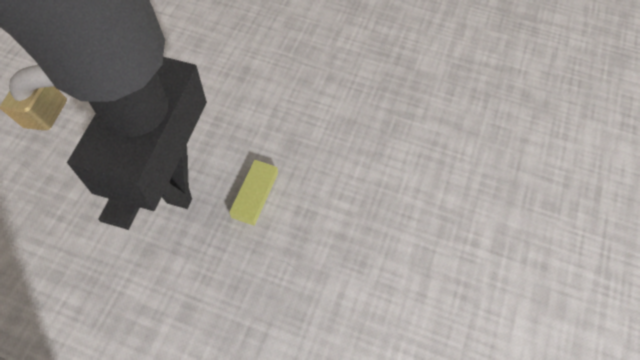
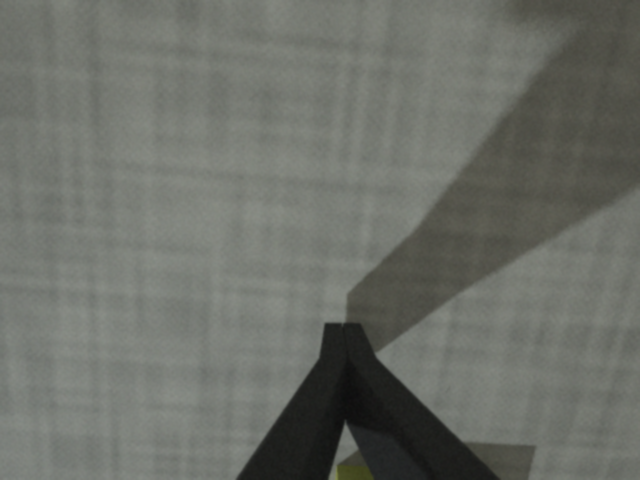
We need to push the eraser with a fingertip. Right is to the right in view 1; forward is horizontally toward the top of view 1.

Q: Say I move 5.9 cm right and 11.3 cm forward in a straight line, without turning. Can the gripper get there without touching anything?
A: Yes
